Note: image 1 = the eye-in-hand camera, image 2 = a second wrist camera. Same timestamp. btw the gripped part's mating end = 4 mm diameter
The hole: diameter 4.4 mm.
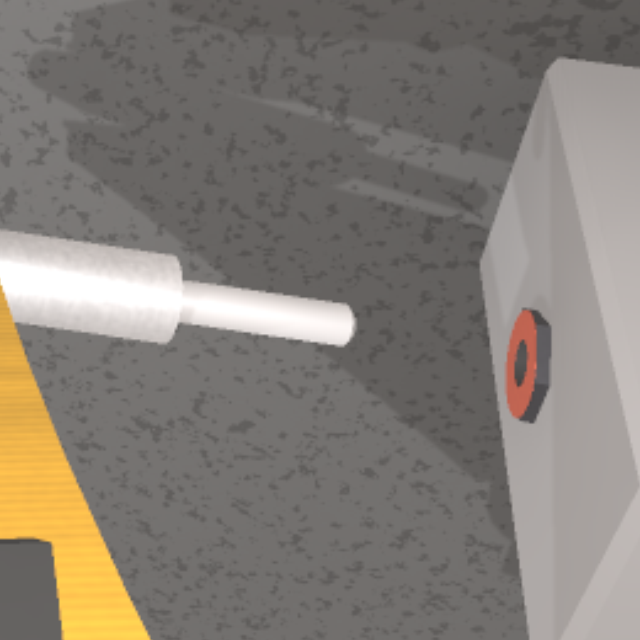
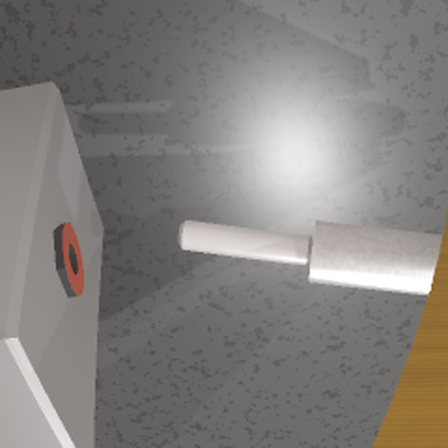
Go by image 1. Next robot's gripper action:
Tilt the gripped part's rear end 17° away from the viewer, pivoting on its tip. Move the gripped part 0.6 mm toward the bottom of the picture and 1.0 mm toward the viewer. Then push it straight in.

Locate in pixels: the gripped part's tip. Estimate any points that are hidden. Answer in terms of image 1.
[349, 325]

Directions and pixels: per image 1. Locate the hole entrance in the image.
[521, 363]

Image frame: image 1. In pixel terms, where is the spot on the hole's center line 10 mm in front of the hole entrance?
[407, 342]

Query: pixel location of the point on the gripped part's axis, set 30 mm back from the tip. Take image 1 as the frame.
[44, 281]

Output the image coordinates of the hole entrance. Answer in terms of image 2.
[73, 258]

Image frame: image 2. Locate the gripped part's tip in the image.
[180, 234]

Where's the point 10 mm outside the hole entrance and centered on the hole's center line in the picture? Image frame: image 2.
[143, 247]

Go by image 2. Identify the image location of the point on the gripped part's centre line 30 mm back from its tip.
[401, 261]

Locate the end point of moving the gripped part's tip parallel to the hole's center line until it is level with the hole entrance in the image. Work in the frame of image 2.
[73, 251]

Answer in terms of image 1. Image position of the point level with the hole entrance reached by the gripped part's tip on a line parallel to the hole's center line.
[518, 356]
